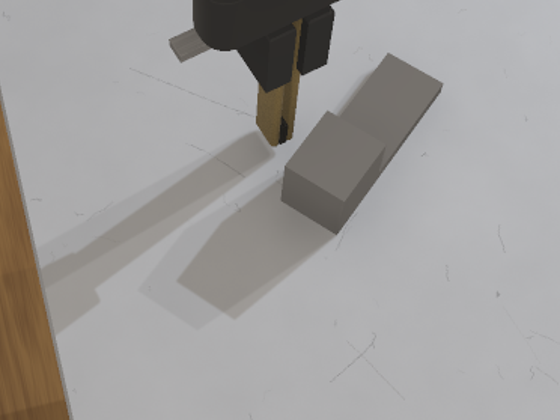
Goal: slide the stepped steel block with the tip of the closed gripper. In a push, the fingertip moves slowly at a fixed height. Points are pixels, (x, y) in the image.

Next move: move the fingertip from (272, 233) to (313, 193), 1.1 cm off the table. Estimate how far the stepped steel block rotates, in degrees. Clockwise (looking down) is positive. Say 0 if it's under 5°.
0
